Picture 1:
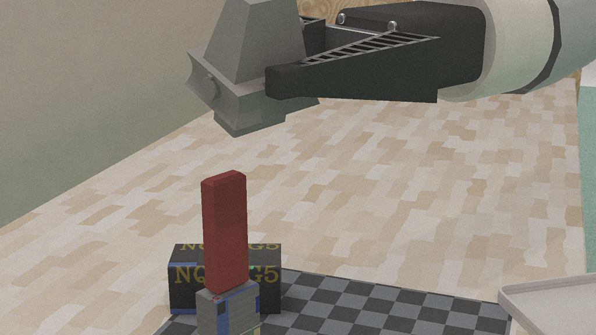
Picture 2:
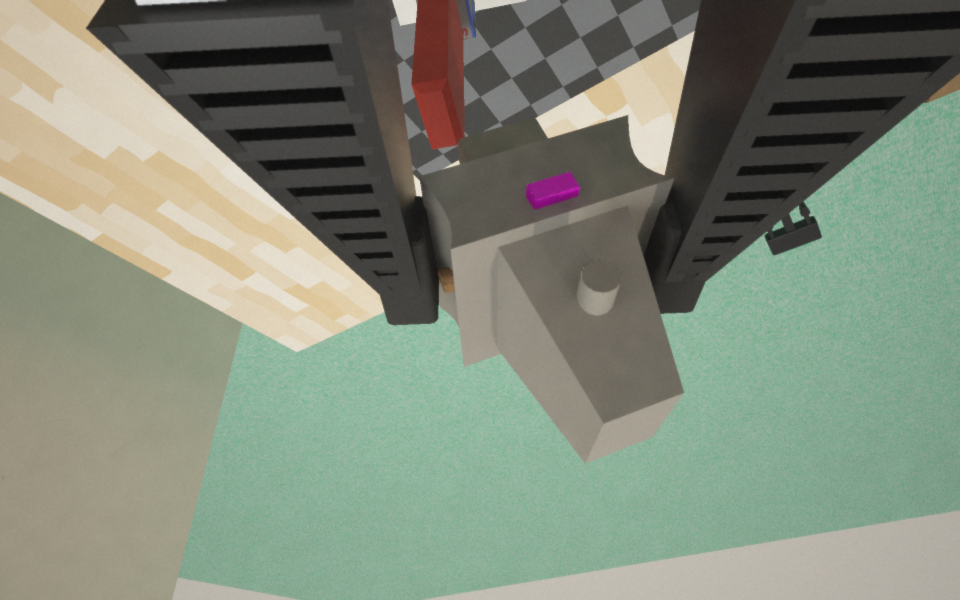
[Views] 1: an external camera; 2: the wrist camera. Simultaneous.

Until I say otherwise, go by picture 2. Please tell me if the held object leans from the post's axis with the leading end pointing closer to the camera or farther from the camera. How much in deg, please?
closer, 5°
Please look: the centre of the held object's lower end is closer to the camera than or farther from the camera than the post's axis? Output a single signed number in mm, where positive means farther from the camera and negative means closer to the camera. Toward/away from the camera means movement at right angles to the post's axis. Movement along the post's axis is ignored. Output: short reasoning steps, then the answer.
Picture 2: leading end at (497, 175), post at (439, 120)
Picture 1: leading end at (249, 120), post at (223, 175)
Let g be the gap along the axis, d the offset away from picture 2's camera, and s the offset to the right in picture 2
s ≈ 13.3 mm
In picture 2 it looks 10.9 mm out along the axis: 0.6 g + 0.8 d - 0.06 s = 10.9
In picture 1 it looks 23.7 mm out along the axis: 0.94 g - 0.17 d - 0.29 s = 23.7
Solving: g = 28.1 mm, d = -6.5 mm
Answer: -6.5
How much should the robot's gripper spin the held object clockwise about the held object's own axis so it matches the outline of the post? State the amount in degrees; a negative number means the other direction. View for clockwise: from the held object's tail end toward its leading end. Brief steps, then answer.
Across its leading end, its midline runs from (460, 186) to (533, 165)
Matched to the post, that would run from (461, 190) to (533, 161)
So it's rolled about 8° clockwise
Answer: -8
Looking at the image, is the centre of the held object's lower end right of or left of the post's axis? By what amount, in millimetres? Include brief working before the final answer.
Leading end at (497, 175), post at (439, 120)
Gap along the axis ≈ 28.1 mm
Pushed straight on, it lands at (492, 97)
Its miss has a component of 53.6 px right
Scale that way ≈ 4.03 px/mm
Offset = 53.6 / 4.03 = 13.3 mm
Answer: right, 13.3 mm
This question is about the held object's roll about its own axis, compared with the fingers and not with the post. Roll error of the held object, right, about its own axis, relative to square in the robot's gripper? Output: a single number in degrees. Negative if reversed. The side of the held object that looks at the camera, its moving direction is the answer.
1
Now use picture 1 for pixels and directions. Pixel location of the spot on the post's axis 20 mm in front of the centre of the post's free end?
(221, 133)
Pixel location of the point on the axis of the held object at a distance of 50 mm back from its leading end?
(260, 17)
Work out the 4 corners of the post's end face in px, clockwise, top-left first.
(206, 178), (232, 169), (240, 172), (213, 181)
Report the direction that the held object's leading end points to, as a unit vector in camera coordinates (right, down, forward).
[-0.13, 0.79, 0.60]
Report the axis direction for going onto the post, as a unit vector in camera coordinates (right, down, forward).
[0.00, 0.95, 0.33]
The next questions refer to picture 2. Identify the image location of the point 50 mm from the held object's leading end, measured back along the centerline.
(601, 375)
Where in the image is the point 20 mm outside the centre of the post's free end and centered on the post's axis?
(437, 174)
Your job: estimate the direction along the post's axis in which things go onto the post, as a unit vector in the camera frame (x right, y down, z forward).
[-0.02, -0.81, 0.59]
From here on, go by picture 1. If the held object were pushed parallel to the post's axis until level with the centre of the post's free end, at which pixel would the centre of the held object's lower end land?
(251, 180)
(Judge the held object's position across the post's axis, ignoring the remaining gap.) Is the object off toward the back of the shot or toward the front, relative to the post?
Toward the front
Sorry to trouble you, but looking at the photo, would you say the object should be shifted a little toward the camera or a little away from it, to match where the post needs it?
away
